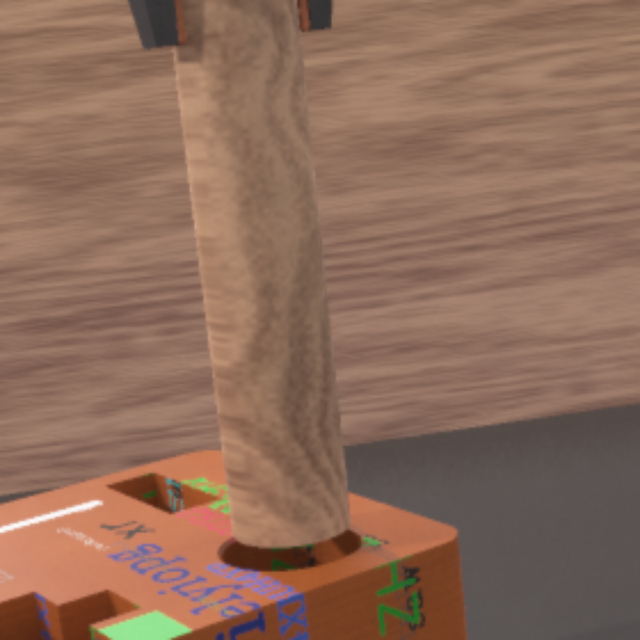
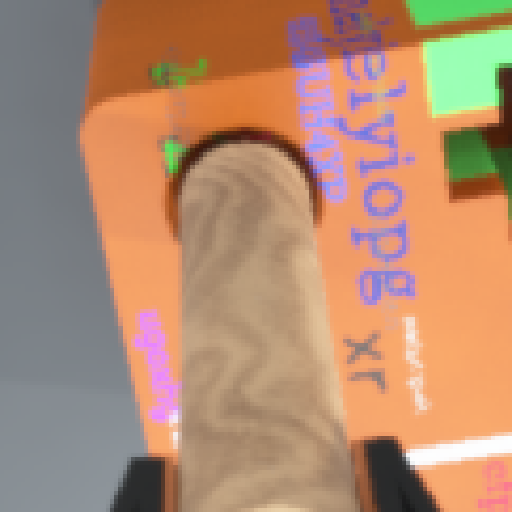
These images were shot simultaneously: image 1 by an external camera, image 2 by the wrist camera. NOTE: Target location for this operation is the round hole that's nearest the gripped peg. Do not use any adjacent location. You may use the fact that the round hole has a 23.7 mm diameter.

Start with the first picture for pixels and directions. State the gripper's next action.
It's lined up and straight, so push it straight in.
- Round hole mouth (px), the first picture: [291, 544]
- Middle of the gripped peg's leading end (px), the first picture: [291, 527]
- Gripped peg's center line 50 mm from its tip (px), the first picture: [257, 228]
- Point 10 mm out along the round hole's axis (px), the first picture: [284, 487]
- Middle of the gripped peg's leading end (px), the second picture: [244, 203]
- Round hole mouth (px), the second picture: [243, 201]
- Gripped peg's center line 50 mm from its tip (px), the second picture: [256, 353]
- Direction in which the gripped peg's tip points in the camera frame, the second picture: [0.00, -0.49, 0.87]
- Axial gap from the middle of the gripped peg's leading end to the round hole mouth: 3 mm
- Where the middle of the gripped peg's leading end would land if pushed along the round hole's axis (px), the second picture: [243, 195]
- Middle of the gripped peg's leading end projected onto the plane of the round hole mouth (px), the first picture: [294, 545]
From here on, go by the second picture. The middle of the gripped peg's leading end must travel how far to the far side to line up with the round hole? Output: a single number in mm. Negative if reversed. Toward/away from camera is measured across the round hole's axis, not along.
1
